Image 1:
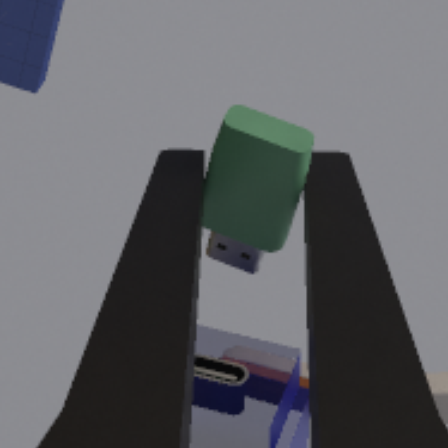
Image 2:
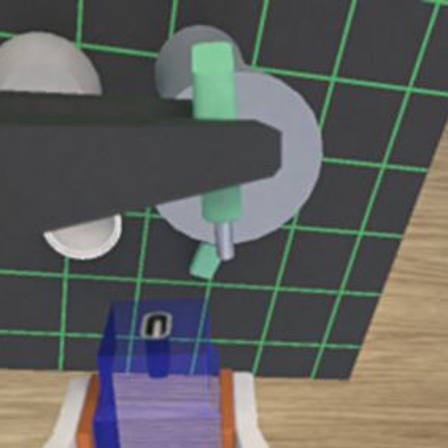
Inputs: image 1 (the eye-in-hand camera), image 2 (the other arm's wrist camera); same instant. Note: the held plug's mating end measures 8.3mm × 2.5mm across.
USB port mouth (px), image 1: (214,369)
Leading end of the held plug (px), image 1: (232,261)
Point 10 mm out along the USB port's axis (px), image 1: (214,319)
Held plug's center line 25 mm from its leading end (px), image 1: (267,136)
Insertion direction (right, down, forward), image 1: [-0.01, 0.80, 0.60]
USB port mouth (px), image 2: (156,325)
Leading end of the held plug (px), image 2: (224,246)
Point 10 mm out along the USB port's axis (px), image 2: (151,261)
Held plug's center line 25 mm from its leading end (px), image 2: (213,69)
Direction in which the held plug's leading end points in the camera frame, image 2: [0.06, 0.75, 0.66]
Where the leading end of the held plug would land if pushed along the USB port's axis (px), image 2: (226,320)
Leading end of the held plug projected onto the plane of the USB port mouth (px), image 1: (232,318)

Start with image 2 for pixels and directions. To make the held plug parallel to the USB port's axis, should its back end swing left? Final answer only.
No

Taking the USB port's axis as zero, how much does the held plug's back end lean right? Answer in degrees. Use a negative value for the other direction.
-3

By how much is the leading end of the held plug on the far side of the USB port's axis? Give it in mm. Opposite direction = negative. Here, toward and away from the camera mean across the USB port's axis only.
1

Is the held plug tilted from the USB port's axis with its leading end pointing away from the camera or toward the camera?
Away

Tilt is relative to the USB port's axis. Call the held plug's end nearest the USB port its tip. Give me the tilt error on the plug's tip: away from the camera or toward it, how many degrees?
Away from the camera, 12°

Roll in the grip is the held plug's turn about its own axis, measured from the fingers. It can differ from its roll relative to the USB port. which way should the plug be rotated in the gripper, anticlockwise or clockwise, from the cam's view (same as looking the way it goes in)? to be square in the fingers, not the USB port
anticlockwise
